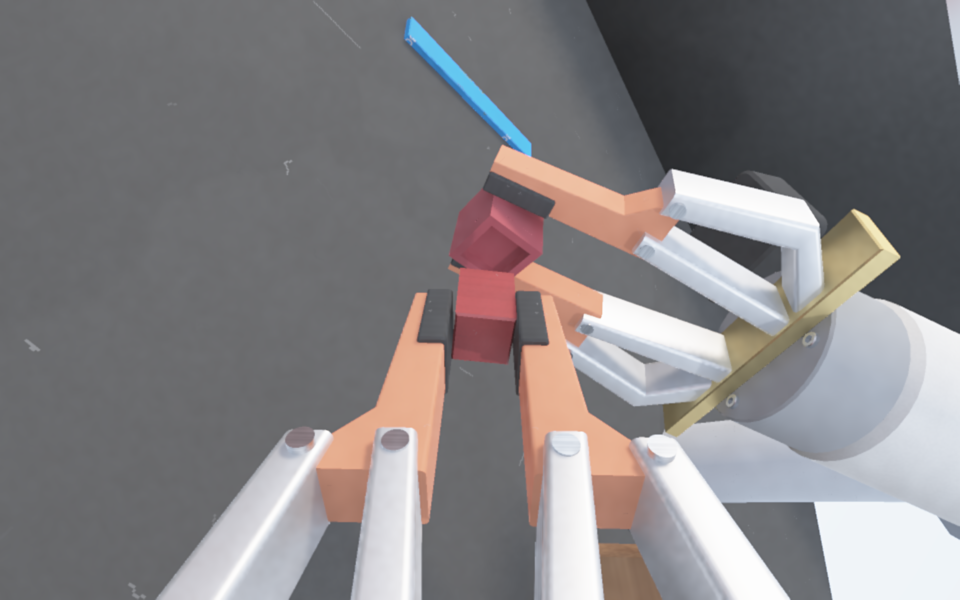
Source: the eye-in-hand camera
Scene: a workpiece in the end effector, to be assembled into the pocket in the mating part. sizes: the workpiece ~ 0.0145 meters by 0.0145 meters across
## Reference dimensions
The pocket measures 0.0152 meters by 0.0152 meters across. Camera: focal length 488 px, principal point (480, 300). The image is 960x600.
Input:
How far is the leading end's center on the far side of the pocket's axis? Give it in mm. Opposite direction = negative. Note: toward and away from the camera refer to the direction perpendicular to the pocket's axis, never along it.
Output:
-1

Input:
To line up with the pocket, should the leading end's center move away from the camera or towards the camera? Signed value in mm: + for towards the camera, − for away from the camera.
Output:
-1

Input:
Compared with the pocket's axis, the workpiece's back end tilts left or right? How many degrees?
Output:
4° right

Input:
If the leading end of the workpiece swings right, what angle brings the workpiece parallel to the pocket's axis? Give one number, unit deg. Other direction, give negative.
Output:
4

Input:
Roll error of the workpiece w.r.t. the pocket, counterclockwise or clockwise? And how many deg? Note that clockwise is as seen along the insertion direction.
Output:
33° counterclockwise

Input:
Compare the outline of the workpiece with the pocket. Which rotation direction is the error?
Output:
Counterclockwise

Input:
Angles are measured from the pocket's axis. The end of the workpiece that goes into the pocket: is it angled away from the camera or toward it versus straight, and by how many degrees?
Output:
Away from the camera, 10°

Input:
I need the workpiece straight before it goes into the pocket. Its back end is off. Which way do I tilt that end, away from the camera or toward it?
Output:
Away from the camera.

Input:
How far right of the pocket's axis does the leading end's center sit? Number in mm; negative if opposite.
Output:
-2

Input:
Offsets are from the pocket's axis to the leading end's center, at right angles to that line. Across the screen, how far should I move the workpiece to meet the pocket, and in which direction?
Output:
2 mm to the right

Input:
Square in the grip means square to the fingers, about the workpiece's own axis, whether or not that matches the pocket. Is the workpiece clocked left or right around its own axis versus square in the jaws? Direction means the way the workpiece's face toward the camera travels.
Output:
Right

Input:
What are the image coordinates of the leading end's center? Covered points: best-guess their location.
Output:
(484, 291)

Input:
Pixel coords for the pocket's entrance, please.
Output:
(494, 254)

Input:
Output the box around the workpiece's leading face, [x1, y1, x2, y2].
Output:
[457, 268, 511, 313]

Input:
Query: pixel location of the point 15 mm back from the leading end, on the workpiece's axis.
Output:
(483, 324)

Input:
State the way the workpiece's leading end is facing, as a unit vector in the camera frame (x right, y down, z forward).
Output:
[0.02, -0.56, 0.82]

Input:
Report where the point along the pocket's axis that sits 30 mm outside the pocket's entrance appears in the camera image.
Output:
(485, 326)

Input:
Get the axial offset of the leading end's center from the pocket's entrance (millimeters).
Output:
18

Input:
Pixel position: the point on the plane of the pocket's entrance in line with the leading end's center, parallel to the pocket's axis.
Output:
(490, 251)
